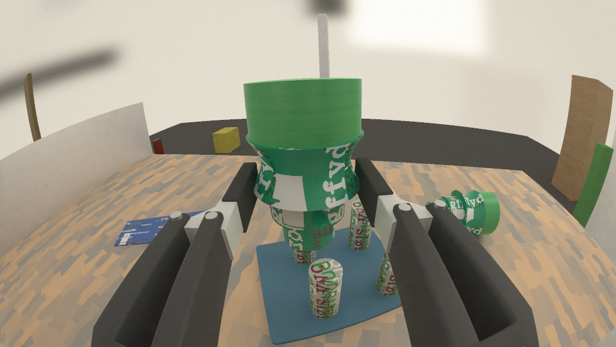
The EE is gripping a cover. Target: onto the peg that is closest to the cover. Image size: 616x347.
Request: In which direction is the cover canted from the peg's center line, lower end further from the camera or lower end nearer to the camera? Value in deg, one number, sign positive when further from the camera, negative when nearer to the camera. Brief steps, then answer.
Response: If it were straight, the cover would be seen about 50° from end-on
It's seen about 50° from end-on
Its rear end leans 50 - 50 = 0°
Final answer: 0
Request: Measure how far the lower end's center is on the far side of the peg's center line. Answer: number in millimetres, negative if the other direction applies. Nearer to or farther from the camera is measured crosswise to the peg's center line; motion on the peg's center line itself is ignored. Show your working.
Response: Lower end at (309, 233), peg at (325, 270)
Gap along the axis ≈ 29.1 mm
Pushed straight on, it lands at (310, 264)
Its miss has a component of 5.7 px further from the camera
Scale that way ≈ 1.07 px/mm
Offset = 5.7 / 1.07 = 5.3 mm
Final answer: +5.3
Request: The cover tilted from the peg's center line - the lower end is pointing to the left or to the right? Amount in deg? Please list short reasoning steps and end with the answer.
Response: Lower end at (309, 233)
50 mm back along its center line: (305, 157)
If it were straight, that would be at (305, 157)
The difference has a component of 0.0 px to the right
At about 1.95 px/mm, that's 0.0 / 1.95 = 0.0 mm
Its rear end leans asin(0.0 / 50) = 0° that way
Final answer: 0°
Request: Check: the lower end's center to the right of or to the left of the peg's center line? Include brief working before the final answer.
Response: Lower end at (309, 233), peg at (325, 270)
Gap along the axis ≈ 29.1 mm
Pushed straight on, it lands at (310, 264)
Its miss has a component of 15.4 px to the left
Scale that way ≈ 1.46 px/mm
Offset = 15.4 / 1.46 = 10.5 mm
Final answer: left
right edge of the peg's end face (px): (342, 269)
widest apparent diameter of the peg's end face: 34 px
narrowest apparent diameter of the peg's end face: 25 px
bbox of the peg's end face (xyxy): [308, 258, 342, 283]
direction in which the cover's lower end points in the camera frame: [0.04, 0.91, 0.41]
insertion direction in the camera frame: [0.04, 0.91, 0.41]
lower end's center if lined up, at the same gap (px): (326, 239)
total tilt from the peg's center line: 0°
